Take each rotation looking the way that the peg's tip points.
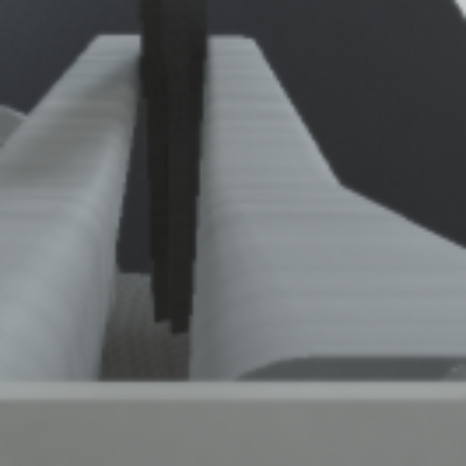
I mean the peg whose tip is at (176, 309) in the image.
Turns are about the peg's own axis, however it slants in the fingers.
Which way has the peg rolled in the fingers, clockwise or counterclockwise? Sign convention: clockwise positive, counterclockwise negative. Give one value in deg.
-12

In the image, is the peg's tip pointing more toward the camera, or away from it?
away
